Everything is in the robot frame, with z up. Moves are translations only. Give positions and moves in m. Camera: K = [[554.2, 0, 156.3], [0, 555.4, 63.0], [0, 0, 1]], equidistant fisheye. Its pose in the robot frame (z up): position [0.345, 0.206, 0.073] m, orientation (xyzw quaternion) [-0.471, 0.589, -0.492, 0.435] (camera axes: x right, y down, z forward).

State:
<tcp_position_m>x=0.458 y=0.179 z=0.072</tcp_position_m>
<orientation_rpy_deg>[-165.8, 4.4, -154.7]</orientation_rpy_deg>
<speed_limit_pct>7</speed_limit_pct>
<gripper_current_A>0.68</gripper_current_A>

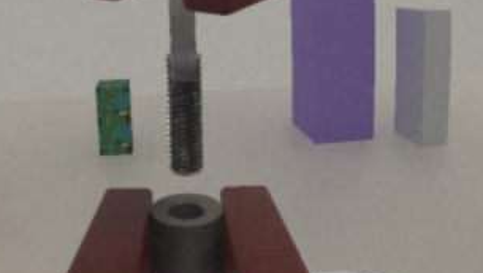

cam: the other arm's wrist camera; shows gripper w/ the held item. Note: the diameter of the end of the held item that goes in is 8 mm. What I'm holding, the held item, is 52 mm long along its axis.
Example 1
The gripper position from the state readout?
x=0.458 y=0.179 z=0.072
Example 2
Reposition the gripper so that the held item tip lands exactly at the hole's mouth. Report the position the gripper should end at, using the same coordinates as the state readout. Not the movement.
x=0.459 y=0.179 z=0.062
